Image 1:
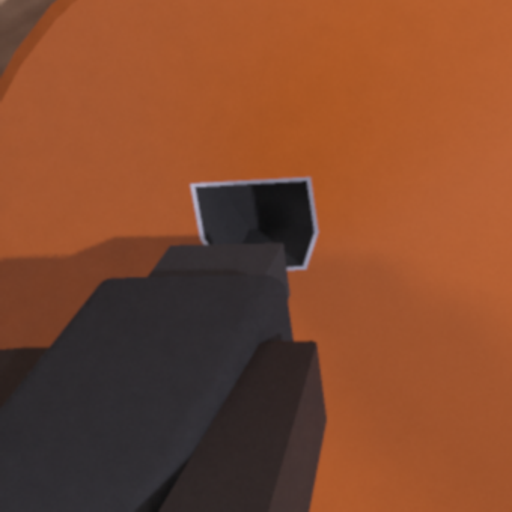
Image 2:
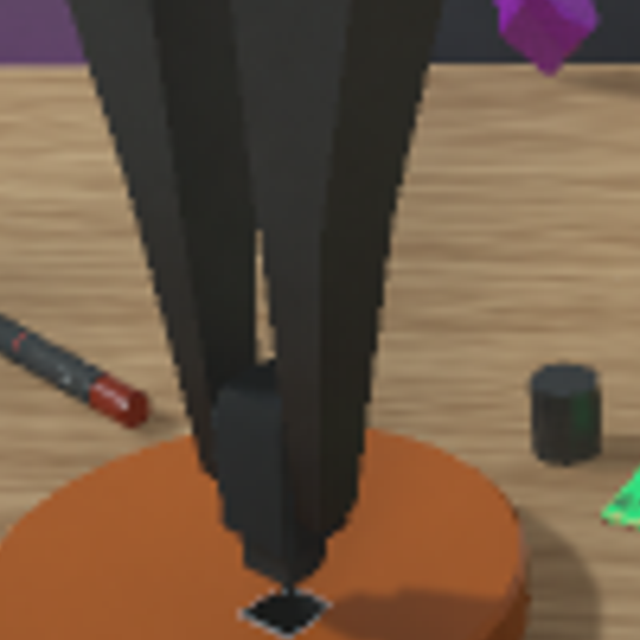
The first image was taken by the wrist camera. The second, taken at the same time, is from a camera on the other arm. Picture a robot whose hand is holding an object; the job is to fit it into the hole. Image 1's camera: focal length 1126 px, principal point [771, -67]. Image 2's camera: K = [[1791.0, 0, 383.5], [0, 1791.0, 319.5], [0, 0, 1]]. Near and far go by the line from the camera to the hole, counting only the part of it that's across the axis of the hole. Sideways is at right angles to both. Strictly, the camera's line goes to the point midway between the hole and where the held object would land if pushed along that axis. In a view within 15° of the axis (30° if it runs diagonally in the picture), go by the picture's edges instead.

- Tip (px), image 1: [234, 285]
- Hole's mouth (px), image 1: [258, 226]
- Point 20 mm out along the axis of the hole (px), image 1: [199, 338]
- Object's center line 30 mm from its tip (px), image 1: [102, 501]
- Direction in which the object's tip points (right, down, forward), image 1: [-0.07, -0.33, 0.94]
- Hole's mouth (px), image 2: [287, 610]
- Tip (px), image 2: [288, 565]
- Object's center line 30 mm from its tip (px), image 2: [278, 424]
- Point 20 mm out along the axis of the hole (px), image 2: [275, 518]
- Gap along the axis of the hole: 9.2 mm
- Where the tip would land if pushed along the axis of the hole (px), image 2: [293, 606]
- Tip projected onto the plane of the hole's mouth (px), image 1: [259, 237]
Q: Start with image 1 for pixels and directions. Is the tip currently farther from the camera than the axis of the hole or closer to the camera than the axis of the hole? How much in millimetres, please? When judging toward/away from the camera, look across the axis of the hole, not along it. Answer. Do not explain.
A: Farther, 1.4 mm
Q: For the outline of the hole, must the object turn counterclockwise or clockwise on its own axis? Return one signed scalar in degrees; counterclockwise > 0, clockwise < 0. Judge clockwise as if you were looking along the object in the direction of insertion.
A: 1
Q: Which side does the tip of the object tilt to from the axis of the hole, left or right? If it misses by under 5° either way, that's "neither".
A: neither
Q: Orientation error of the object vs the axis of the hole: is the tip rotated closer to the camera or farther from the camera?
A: Closer
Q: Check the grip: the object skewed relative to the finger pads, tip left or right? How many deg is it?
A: 0°
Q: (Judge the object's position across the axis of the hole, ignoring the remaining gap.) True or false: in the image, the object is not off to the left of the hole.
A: True
